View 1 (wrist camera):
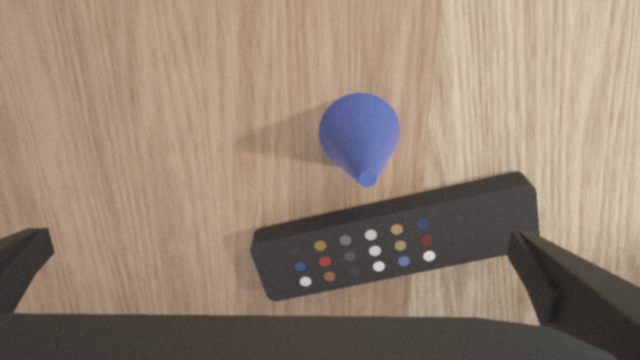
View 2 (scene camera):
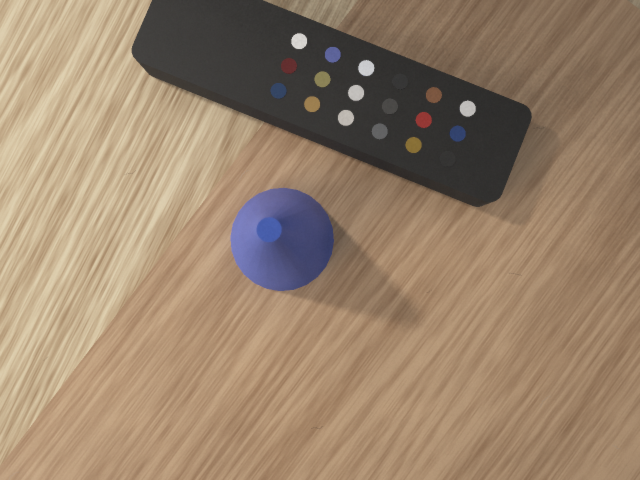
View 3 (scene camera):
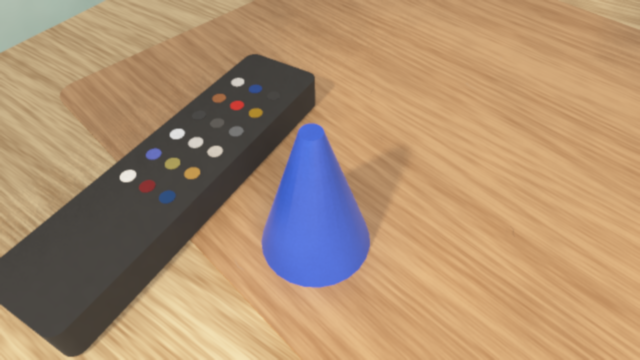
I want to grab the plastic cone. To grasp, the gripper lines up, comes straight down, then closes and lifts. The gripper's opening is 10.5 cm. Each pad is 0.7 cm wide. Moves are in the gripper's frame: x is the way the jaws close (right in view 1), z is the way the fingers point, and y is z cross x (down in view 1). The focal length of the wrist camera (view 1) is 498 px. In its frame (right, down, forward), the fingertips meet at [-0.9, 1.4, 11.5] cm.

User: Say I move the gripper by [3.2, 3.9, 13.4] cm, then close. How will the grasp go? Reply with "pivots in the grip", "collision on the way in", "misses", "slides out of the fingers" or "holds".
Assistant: holds
